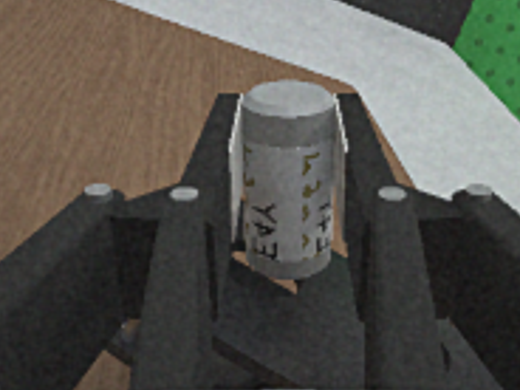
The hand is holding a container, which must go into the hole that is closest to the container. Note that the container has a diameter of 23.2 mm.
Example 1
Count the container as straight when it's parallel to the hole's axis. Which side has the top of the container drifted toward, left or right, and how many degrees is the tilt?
Left, 21°
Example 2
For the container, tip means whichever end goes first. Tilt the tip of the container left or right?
Left
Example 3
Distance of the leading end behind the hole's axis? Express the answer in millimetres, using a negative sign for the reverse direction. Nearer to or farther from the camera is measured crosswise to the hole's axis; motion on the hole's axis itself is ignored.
-4.9
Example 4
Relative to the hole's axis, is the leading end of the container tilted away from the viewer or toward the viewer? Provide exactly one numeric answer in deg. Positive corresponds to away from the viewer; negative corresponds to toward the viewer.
5
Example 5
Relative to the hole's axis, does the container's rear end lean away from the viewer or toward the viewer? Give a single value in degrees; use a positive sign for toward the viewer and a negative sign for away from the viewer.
5
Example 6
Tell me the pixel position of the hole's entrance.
(261, 267)
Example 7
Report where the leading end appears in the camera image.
(288, 260)
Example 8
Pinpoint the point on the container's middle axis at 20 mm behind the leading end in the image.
(288, 198)
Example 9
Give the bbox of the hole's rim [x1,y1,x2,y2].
[219, 240, 303, 296]
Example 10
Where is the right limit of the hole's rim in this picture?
(302, 286)
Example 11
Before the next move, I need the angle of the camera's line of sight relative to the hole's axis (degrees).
58 deg
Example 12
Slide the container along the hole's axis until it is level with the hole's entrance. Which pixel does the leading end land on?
(276, 284)
